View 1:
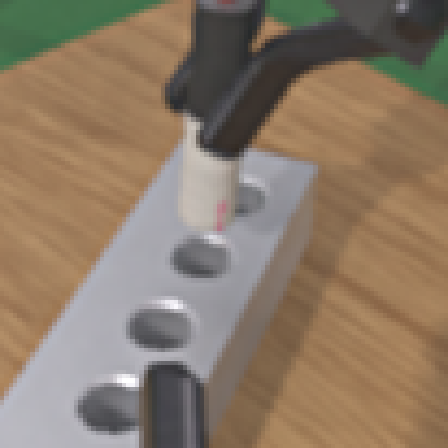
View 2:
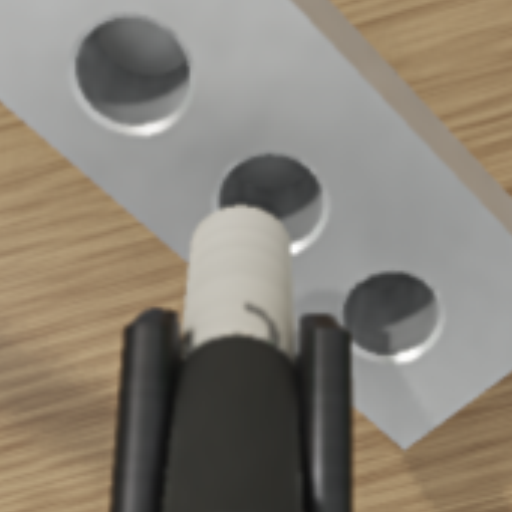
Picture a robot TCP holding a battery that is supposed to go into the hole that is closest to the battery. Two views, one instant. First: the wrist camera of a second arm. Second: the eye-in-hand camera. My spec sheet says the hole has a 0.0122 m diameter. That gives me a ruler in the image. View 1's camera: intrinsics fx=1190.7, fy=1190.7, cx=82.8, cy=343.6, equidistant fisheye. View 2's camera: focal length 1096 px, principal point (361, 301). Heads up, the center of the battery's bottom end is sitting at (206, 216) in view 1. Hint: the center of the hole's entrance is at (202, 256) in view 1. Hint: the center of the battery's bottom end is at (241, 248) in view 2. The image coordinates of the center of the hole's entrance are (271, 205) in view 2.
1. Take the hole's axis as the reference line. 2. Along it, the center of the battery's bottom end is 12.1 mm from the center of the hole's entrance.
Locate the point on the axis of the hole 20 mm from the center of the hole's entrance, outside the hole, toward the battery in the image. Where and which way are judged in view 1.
(204, 170)
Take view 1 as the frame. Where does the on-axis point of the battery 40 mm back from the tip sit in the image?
(223, 20)
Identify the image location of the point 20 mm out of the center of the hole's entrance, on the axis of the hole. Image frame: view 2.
(272, 293)
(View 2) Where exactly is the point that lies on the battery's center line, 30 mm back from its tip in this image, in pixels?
(235, 439)
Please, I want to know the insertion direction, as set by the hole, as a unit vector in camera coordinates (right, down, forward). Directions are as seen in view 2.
[-0.07, -0.52, 0.85]
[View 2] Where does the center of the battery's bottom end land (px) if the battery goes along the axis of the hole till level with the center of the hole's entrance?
(243, 198)
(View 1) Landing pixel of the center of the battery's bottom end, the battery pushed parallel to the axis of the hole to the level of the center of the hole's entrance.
(205, 266)
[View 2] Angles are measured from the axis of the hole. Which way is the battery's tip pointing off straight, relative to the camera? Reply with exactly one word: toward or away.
toward
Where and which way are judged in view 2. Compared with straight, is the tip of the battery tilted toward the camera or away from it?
The tip is tilted 4° toward the camera.
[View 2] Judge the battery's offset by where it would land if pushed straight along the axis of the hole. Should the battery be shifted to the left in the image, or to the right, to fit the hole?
It should be shifted to the right.
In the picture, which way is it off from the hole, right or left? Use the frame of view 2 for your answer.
left
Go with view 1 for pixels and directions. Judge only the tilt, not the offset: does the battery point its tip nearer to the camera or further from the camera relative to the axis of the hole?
Nearer
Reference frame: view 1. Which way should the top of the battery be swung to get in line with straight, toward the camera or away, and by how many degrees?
Toward the camera, 2°
